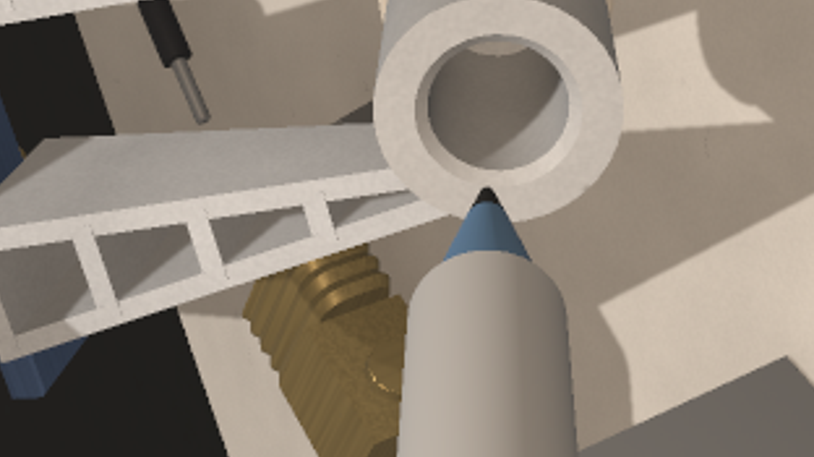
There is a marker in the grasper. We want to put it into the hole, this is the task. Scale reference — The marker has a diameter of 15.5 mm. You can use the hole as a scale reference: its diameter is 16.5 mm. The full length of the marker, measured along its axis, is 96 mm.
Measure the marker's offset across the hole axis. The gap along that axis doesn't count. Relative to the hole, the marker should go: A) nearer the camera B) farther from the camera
A
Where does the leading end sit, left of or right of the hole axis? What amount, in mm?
1.4 mm left
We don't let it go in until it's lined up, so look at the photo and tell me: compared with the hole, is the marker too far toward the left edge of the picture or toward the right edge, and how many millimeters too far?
Toward the left edge, 1.4 mm
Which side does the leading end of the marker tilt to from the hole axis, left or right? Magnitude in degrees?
0.0°
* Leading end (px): (487, 192)
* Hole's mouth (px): (498, 112)
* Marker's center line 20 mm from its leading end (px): (487, 285)
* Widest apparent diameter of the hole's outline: 143 px
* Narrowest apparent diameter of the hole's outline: 129 px
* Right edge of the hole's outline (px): (569, 111)
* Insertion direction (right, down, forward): [0.00, -0.37, 0.93]
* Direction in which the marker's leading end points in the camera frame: [0.00, -0.37, 0.93]
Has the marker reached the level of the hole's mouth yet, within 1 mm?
No
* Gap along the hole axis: 10.3 mm
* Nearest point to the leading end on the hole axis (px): (499, 151)
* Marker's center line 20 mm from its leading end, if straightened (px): (487, 285)
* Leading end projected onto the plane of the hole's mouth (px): (487, 151)
